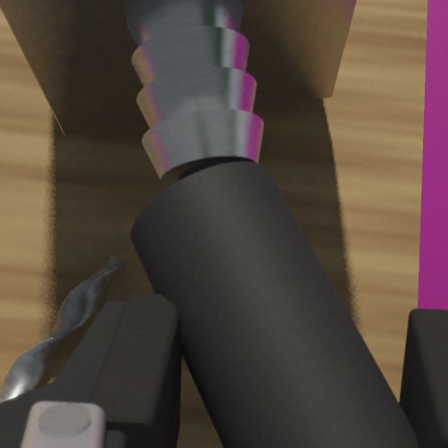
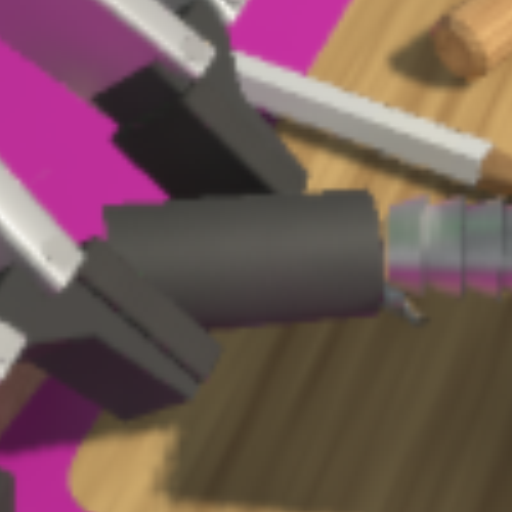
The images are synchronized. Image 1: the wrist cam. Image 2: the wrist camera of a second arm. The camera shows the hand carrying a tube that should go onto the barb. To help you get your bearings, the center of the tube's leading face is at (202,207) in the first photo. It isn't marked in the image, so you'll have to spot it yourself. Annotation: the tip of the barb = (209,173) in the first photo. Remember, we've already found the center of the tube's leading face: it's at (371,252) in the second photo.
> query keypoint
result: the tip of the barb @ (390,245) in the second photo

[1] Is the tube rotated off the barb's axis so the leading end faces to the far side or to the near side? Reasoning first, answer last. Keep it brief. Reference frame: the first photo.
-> If it were straight, the tube would be seen about 73° from end-on
It's seen about 64° from end-on
Its rear end leans 73 - 64 = 9° to the near side, so its leading end points to the far side
So: far side
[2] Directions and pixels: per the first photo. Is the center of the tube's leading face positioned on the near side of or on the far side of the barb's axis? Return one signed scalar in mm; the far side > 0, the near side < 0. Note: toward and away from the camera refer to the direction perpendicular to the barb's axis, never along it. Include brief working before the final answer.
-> The first photo: leading end at (202,207), barb at (209,173)
The second photo: leading end at (371,252), barb at (390,245)
Let g be the gap along the axis, d the offset away from the first photo's camera, and s the offset to the right in the first photo
s ≈ -1.6 mm
In the first photo it looks 4.2 mm out along the axis: 0.95 g + 0.32 d = 4.2
In the second photo it looks 1.1 mm across the axis (down is positive): 0.66 d + 0.75 s = 1.1
Solving: g = 3.2 mm, d = 3.5 mm
So: 3.5
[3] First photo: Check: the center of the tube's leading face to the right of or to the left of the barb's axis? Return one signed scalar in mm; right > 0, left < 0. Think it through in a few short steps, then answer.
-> Leading end at (202,207), barb at (209,173)
Gap along the axis ≈ 3.3 mm
Pushed straight on, it lands at (198,183)
Its miss has a component of 12.4 px left
Scale that way ≈ 7.67 px/mm
Offset = 12.4 / 7.67 = 1.6 mm
So: -1.6
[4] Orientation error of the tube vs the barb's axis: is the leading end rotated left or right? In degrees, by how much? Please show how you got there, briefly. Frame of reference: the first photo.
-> Leading end at (202,207)
30 mm back along its center line: (307,417)
If it were straight, that would be at (237,446)
The difference has a component of 71.9 px right
At about 8.53 px/mm, that's 71.9 / 8.53 = 8.4 mm
Its rear end leans asin(8.4 / 30) = 16° that way, so its leading end points left
So: 16° left
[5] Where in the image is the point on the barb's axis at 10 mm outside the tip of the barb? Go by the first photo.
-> (221,248)
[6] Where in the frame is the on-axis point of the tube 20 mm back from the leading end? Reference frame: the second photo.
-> (242,262)
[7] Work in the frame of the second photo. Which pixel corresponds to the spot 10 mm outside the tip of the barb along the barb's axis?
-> (325,244)
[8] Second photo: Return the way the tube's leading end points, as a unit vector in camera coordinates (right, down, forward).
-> [0.96, -0.07, 0.28]
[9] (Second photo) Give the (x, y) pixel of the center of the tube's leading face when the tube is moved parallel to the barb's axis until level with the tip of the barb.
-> (392,252)
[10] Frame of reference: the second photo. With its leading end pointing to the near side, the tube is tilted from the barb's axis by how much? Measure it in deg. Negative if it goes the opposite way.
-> -18
